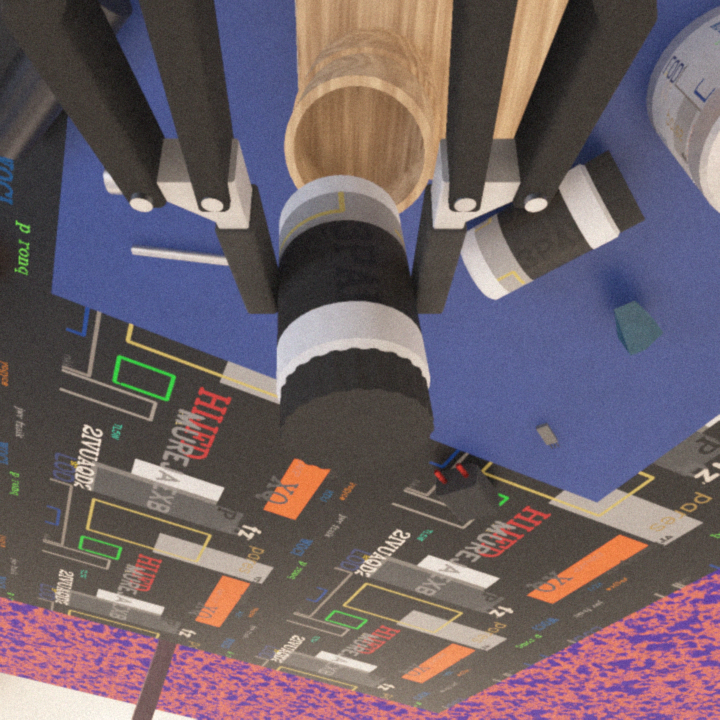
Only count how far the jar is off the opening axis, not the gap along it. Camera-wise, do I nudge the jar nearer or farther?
nearer
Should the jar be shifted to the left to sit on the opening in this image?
No
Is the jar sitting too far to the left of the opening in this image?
Yes
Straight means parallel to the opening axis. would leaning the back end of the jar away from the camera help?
no
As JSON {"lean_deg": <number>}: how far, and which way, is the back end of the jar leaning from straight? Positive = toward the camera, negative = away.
{"lean_deg": -6}
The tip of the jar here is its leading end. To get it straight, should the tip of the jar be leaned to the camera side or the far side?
Lean it 6° to the far side.
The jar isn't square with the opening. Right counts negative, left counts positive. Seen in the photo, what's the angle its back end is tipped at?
-12°
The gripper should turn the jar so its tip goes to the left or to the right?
So the tip goes to the right.
